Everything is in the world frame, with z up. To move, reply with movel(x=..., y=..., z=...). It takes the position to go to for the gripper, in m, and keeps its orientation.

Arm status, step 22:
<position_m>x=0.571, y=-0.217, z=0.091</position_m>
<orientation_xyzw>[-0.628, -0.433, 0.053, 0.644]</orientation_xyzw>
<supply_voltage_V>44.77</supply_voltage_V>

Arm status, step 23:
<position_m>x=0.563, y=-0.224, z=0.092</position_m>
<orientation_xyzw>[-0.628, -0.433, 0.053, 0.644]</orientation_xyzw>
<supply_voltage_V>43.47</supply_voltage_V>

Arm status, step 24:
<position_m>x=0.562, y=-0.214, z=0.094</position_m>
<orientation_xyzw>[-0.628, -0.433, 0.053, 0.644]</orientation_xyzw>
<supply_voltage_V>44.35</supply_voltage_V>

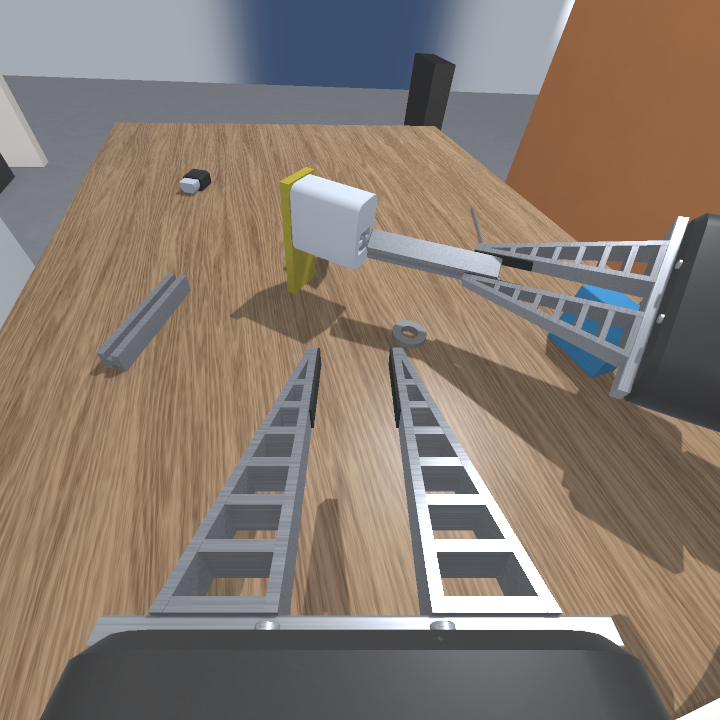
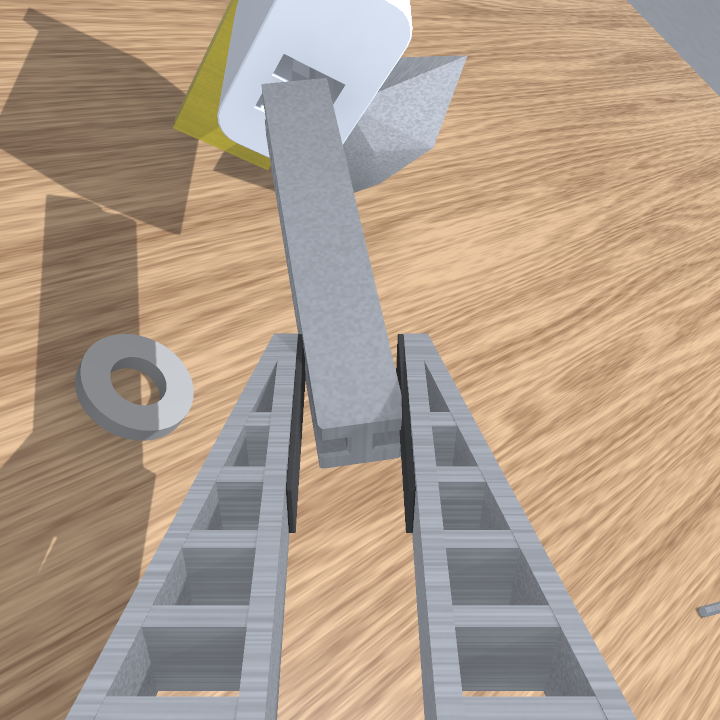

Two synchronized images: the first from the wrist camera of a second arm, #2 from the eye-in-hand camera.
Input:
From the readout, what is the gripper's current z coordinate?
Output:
0.094
